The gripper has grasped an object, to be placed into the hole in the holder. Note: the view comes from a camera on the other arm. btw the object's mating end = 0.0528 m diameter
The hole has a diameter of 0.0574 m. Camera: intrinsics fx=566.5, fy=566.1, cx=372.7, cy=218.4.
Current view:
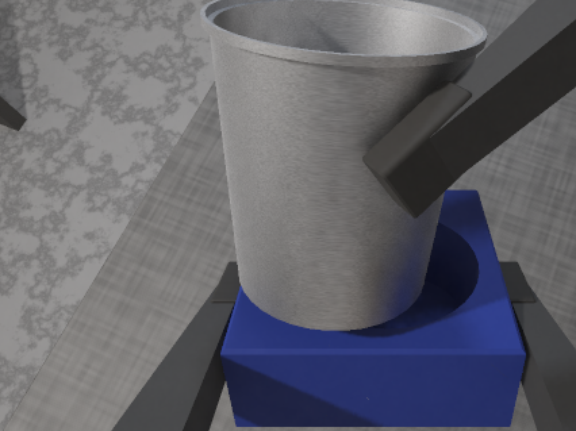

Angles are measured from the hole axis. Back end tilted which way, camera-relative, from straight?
Away from the camera.
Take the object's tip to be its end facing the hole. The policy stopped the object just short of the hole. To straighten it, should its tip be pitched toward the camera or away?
Its tip should be pitched away from the camera.
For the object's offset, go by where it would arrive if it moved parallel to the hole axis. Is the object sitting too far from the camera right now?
No
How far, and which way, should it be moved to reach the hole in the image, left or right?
16 mm right
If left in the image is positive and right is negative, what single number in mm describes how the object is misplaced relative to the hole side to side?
+16 mm
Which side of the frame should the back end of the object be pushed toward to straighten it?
Left
